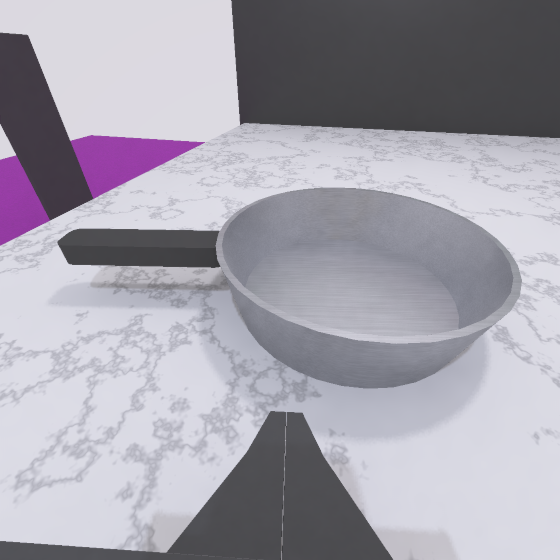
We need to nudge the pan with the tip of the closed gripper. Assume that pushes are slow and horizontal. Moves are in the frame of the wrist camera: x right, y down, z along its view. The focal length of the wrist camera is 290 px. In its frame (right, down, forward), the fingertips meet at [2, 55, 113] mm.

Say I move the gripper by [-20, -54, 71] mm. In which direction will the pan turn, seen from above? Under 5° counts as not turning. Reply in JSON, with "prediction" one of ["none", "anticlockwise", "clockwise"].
{"prediction": "clockwise"}
